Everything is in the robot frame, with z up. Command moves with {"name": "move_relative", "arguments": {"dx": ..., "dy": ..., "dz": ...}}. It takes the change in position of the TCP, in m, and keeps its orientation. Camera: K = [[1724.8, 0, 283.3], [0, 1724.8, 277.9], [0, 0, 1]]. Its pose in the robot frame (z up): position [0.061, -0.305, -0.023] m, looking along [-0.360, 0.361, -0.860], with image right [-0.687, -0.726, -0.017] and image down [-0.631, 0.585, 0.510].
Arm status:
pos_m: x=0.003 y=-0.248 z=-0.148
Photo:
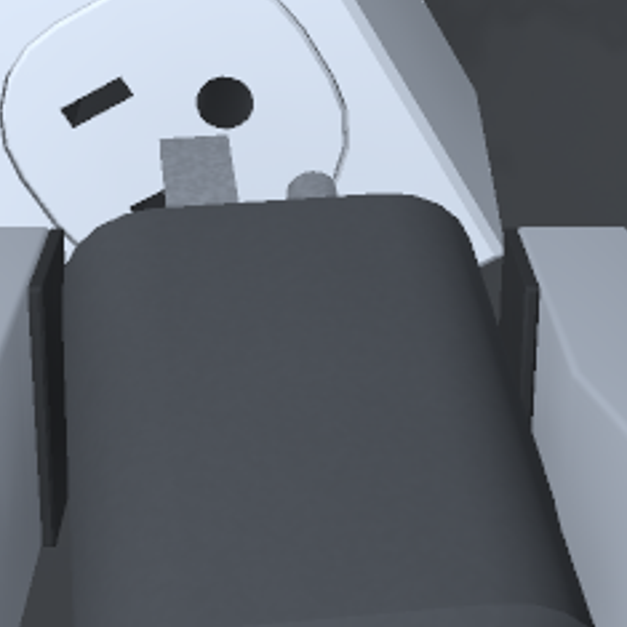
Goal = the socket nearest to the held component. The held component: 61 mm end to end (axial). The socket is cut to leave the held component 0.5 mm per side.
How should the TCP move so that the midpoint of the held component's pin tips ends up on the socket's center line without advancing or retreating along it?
{"name": "move_relative", "arguments": {"dx": 0.006, "dy": 0.005, "dz": 0.000}}
